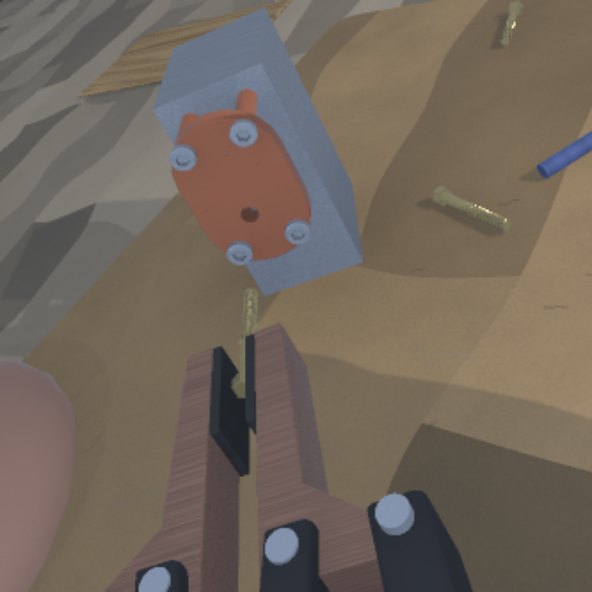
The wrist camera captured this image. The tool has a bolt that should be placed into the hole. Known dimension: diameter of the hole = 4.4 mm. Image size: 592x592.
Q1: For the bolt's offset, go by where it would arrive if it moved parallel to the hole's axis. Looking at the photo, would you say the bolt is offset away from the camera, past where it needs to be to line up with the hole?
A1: Yes
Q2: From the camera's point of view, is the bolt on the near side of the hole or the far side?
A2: The far side.
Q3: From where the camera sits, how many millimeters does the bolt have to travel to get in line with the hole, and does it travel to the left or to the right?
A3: 1.5 mm, to the left
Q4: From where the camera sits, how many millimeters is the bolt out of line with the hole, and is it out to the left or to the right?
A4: 1.5 mm, to the right
